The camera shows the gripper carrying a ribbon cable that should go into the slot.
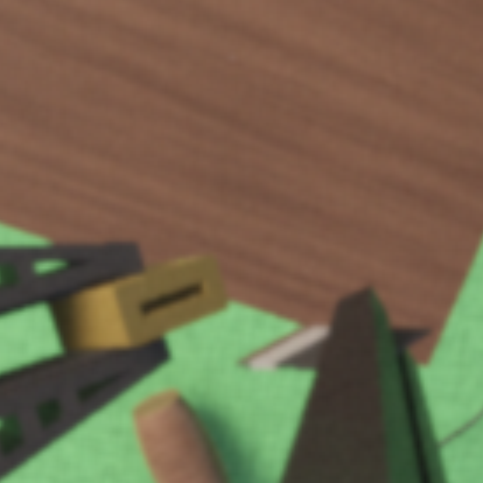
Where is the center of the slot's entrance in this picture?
[174, 298]

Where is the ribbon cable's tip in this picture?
[269, 346]

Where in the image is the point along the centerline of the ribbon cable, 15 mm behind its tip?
[330, 348]

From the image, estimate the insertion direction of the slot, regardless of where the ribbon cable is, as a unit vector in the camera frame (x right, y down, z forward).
[-0.71, 0.08, 0.70]

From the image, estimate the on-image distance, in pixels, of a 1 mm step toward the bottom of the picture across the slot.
5.9

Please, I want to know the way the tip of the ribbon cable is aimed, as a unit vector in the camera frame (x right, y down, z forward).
[-0.63, 0.03, 0.77]

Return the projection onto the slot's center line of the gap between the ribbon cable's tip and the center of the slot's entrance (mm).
28

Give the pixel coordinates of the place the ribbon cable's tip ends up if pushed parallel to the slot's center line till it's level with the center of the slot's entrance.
[159, 352]

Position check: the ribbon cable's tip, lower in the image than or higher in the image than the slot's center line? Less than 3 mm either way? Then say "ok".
Lower

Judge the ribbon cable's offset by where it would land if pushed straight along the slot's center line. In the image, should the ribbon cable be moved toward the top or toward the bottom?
Top

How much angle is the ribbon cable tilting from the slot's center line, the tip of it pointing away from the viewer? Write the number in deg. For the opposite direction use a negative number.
7

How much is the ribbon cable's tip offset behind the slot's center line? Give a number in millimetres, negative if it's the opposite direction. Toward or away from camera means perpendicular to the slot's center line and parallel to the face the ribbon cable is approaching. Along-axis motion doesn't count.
-4

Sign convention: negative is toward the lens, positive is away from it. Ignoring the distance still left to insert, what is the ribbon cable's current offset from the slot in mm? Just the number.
-4

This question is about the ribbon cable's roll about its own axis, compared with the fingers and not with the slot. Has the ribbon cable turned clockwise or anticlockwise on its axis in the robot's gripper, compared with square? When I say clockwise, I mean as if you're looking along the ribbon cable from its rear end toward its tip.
Clockwise

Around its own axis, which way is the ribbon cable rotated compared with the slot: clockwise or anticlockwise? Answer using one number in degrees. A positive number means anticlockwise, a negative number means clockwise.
5

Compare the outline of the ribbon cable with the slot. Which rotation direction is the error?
Counterclockwise

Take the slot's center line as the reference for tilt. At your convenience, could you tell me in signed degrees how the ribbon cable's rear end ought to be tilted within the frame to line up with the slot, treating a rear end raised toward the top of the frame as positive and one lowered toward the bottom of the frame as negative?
+2°

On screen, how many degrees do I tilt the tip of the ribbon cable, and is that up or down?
2°, down
